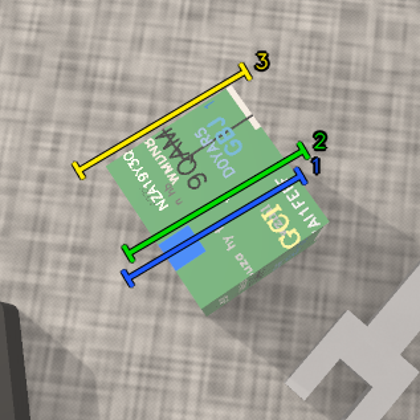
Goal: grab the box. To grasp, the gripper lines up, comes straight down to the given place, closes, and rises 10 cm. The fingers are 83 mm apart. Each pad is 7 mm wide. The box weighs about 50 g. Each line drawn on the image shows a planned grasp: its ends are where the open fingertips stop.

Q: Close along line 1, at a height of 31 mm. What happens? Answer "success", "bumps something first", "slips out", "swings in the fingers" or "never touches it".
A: success
